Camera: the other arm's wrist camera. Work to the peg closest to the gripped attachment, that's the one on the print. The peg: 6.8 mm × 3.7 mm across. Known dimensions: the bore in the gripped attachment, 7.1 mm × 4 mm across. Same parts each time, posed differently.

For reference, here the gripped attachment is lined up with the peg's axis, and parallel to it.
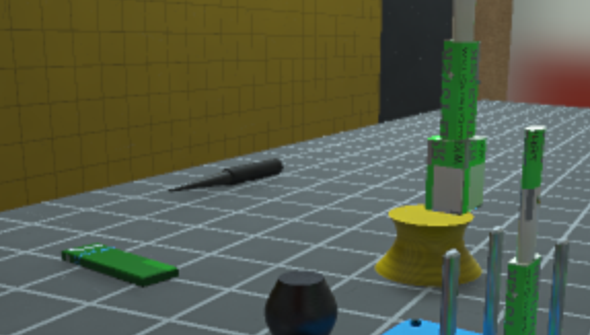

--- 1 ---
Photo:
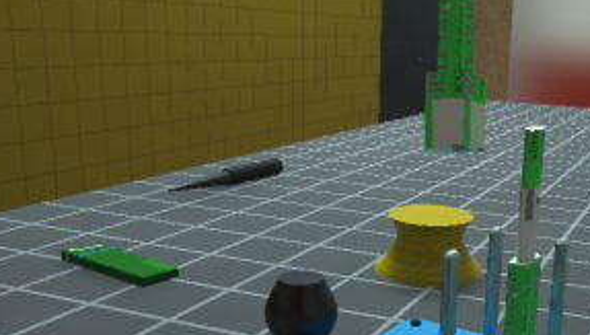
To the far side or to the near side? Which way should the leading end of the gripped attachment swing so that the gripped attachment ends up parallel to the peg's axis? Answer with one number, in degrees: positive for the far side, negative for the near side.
12.8
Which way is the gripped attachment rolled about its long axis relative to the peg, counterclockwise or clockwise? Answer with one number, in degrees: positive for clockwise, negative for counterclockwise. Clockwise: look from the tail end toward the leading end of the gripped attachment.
-1.3
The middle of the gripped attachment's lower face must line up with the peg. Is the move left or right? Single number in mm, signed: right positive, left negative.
0.6
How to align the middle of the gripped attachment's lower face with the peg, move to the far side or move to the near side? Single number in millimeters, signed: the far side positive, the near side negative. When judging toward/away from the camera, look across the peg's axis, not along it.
7.1
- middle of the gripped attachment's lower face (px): (454, 150)
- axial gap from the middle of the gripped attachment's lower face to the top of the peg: 31.1 mm

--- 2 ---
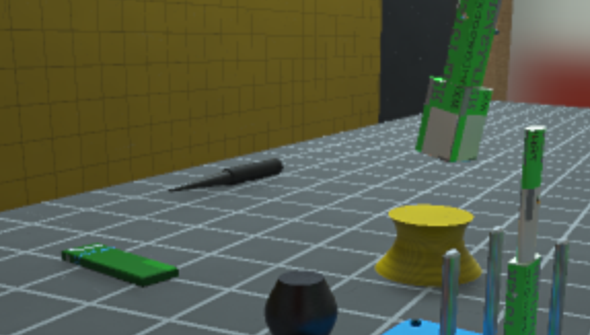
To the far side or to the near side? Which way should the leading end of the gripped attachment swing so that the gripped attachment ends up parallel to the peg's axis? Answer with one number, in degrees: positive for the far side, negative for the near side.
-1.8
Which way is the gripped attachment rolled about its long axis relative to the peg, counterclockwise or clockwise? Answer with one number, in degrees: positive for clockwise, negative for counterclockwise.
8.2
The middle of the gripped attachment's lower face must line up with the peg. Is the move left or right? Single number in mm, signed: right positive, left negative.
3.1
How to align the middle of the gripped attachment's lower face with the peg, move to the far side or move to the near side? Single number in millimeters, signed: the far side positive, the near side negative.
2.2
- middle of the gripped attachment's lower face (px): (445, 155)
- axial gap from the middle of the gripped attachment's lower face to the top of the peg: 28.8 mm

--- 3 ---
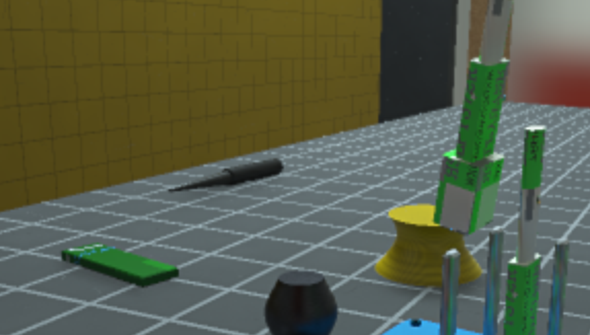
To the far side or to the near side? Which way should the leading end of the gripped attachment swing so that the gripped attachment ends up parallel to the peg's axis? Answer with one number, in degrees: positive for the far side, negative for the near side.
-9.4
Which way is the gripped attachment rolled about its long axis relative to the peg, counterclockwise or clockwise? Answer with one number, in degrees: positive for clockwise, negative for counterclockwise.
4.5
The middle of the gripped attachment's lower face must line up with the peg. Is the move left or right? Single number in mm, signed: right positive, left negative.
-2.7
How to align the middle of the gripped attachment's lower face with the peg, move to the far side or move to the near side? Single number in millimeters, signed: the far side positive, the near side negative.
2.4
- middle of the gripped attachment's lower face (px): (462, 222)
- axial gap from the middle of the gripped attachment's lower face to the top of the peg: 9.8 mm

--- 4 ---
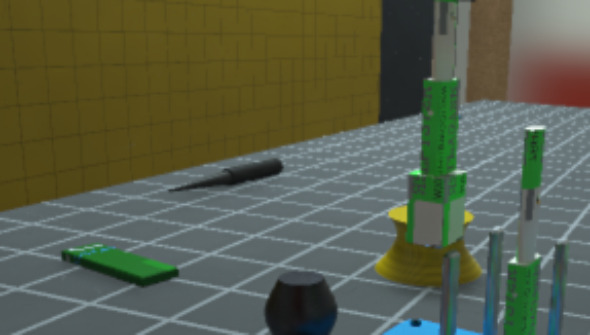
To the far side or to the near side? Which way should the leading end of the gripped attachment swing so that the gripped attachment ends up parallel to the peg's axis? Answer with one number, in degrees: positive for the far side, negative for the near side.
0.0
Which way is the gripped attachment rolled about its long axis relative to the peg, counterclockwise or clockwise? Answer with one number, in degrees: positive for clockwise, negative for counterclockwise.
0.5
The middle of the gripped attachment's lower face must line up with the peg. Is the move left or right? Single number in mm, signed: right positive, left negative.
5.1
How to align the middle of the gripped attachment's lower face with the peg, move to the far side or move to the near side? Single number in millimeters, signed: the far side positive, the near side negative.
-2.6
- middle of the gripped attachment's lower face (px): (435, 240)
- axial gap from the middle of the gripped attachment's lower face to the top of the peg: 2.6 mm

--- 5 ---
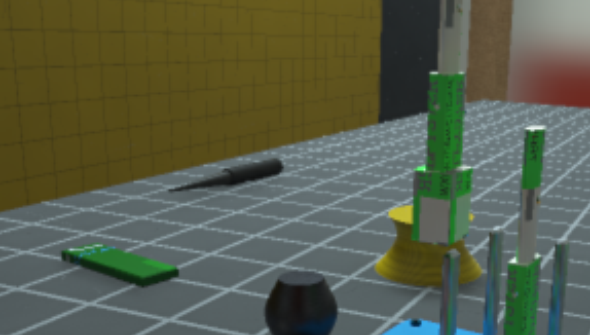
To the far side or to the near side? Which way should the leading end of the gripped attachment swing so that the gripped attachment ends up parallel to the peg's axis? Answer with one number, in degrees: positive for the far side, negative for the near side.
0.0
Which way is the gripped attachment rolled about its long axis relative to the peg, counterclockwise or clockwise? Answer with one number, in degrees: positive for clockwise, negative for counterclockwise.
-1.2
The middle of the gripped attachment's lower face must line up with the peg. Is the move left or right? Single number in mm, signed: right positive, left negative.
3.5
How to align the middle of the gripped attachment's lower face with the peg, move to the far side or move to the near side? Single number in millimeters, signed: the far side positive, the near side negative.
1.5
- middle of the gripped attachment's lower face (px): (440, 237)
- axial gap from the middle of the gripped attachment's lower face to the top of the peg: 4.7 mm

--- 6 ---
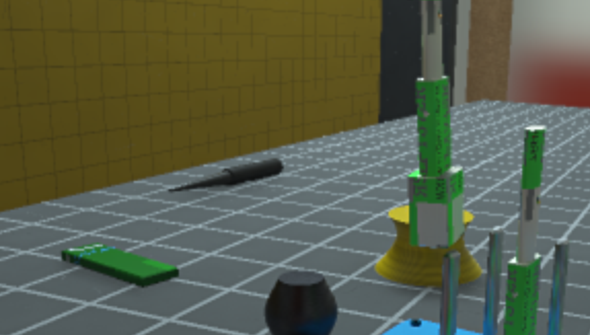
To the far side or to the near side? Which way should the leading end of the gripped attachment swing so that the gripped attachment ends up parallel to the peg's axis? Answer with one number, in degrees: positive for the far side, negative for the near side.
-2.2
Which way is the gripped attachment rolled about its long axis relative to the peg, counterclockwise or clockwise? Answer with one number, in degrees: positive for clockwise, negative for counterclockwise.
-7.1
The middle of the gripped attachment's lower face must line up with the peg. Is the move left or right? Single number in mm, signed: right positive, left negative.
4.3
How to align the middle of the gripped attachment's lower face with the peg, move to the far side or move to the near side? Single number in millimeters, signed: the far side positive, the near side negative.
-1.8
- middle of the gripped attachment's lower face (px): (437, 239)
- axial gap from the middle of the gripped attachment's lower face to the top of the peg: 3.1 mm

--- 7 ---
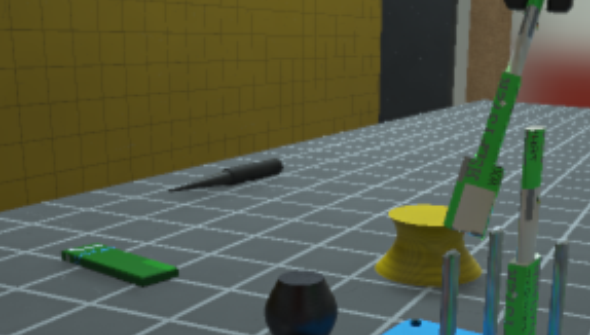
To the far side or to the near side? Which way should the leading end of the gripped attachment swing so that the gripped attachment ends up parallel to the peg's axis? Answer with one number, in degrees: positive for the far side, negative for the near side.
16.7
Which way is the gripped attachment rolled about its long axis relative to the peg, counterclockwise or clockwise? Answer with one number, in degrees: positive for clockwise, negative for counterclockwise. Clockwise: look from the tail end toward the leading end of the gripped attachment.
-19.6
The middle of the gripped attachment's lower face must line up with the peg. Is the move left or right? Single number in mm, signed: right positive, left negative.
-3.2
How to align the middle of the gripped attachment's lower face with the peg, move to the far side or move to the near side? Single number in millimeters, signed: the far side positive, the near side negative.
1.8
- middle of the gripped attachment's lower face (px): (463, 232)
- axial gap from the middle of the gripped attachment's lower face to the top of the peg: 6.6 mm
